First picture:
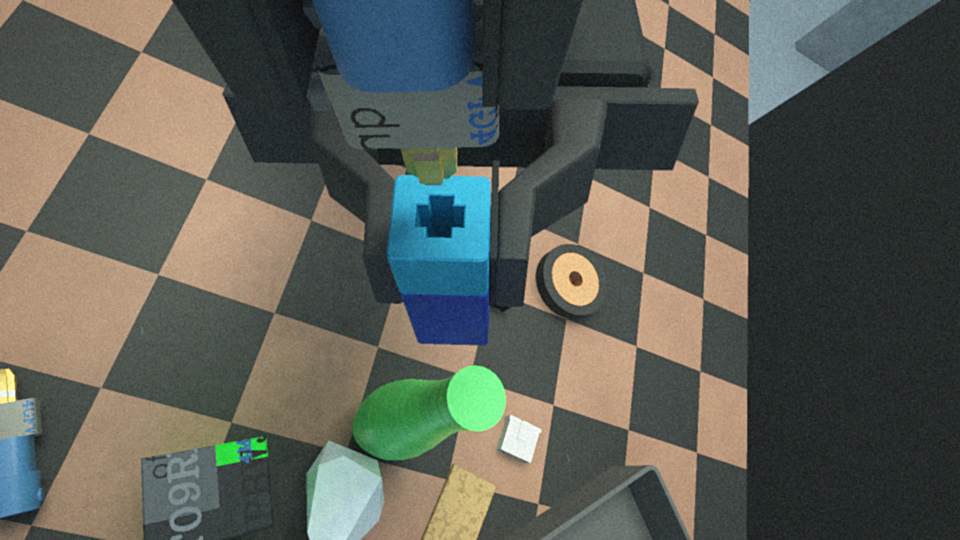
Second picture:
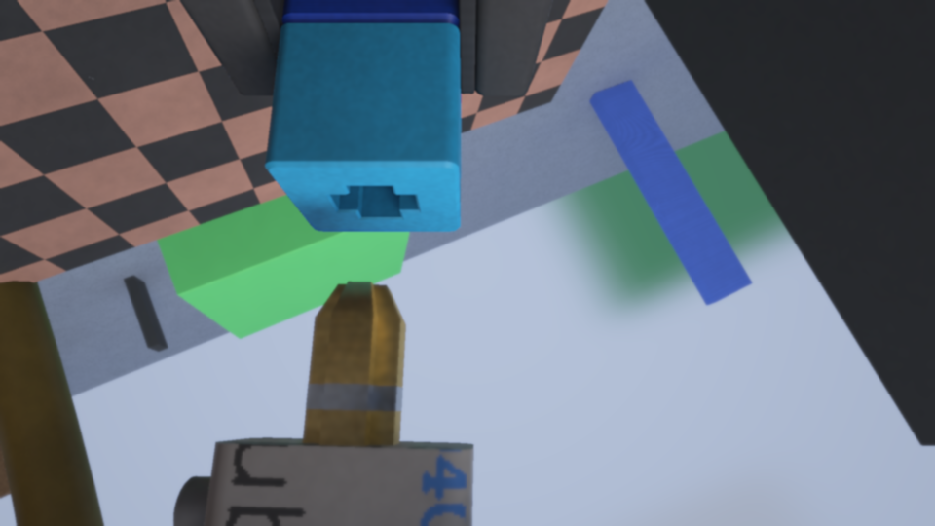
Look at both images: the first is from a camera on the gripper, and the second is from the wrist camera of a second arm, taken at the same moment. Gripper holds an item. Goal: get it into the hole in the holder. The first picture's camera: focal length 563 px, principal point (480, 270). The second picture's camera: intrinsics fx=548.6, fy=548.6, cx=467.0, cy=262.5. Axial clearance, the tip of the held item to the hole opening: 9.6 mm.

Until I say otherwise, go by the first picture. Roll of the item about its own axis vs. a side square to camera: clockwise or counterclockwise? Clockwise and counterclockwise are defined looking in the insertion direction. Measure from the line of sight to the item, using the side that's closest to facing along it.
Clockwise
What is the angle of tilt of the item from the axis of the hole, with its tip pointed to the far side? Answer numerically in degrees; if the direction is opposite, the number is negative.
1
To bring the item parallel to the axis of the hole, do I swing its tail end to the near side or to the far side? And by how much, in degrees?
1° to the far side
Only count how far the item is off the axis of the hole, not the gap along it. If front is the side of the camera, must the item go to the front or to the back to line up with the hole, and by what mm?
To the front, 2.3 mm.
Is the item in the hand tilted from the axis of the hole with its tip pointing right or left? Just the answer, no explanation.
Right
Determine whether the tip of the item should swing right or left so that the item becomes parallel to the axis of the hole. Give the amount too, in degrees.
2° left
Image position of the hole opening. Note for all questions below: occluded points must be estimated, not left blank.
(439, 215)
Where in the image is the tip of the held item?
(434, 173)
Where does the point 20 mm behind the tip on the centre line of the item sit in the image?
(417, 90)
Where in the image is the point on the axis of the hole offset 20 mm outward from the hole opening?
(429, 145)
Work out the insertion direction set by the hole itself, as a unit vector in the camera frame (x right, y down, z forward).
[0.01, 0.43, 0.90]
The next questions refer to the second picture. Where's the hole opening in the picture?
(375, 203)
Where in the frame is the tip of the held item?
(364, 286)
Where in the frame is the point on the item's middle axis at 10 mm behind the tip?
(356, 392)
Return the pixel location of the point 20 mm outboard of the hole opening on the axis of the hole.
(365, 397)
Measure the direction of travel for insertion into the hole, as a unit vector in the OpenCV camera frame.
[0.00, -0.96, 0.29]
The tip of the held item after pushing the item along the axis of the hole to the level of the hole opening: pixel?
(369, 195)
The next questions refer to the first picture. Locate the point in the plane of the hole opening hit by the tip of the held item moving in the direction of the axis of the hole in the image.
(439, 204)
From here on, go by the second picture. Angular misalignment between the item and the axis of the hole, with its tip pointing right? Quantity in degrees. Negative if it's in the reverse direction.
1
